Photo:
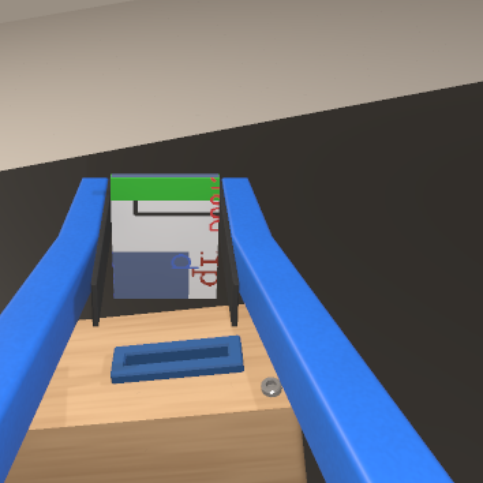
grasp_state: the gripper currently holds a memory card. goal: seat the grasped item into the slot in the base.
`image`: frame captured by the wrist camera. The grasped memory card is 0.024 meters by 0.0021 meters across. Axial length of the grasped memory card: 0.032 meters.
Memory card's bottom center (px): (165, 296)
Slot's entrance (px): (176, 354)
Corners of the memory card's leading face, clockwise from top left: (114, 293), (215, 293), (216, 299), (113, 299)
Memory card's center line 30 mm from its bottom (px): (165, 183)
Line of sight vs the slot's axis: 48°
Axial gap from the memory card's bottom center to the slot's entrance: 17.1 mm
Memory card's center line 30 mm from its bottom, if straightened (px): (145, 184)
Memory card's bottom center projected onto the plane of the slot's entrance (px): (175, 354)
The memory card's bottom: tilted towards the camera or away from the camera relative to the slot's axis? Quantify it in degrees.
Away, 1°
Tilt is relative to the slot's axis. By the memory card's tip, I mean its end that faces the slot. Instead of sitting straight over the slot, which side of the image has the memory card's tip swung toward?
Left
